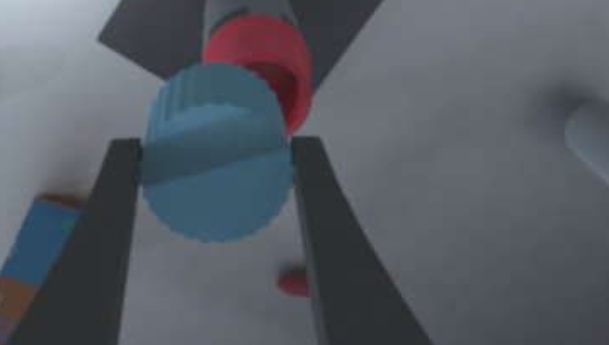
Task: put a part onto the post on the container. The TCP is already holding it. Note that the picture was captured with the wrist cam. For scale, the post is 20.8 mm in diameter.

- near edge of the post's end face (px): (258, 54)
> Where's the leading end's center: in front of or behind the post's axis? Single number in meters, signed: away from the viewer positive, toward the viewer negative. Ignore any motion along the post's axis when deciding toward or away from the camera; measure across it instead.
-0.0013
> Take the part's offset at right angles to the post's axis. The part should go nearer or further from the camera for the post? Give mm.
Further, 1.3 mm.
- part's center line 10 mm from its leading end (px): (216, 150)
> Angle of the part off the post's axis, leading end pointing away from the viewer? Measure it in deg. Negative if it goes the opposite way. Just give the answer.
0
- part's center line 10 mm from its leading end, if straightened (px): (216, 150)
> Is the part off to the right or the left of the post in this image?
The left
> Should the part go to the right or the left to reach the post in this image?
The right
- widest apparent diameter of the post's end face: 97 px
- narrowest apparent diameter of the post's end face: 89 px
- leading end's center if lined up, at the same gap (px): (266, 125)
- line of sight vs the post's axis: 24 deg
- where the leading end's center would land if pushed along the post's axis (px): (215, 98)
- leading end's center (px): (215, 124)
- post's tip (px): (261, 99)
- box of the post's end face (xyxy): [213, 54, 310, 143]
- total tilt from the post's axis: 0 deg
